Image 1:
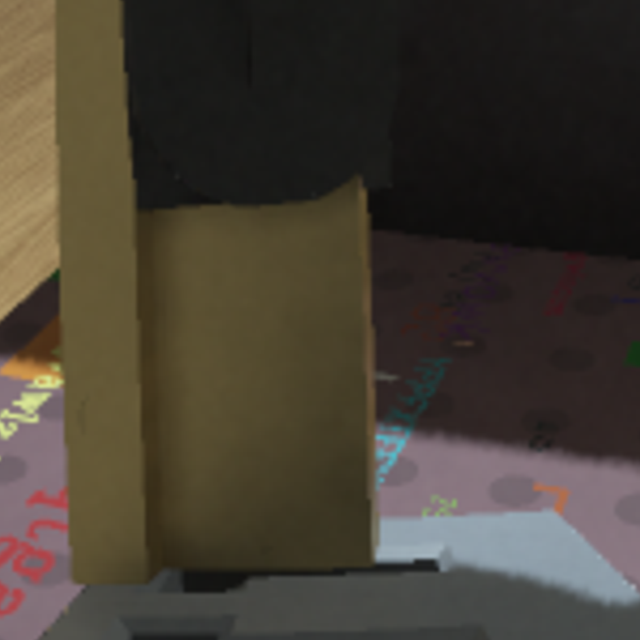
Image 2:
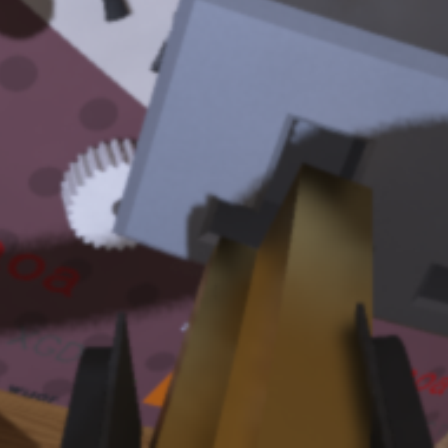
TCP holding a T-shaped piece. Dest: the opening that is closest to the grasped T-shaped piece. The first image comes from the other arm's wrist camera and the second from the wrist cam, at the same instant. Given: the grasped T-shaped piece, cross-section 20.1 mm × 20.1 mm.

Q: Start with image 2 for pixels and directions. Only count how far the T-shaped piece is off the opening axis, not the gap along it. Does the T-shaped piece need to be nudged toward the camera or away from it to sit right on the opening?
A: Toward it

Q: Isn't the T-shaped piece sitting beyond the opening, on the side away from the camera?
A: Yes

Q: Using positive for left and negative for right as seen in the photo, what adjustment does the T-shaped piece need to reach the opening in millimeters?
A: +1.0 mm

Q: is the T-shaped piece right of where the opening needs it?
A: yes

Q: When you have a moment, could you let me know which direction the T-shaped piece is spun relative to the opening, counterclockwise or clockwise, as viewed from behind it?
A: Clockwise

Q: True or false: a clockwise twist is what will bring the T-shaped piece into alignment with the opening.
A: False

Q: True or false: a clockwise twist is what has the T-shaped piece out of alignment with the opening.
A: True
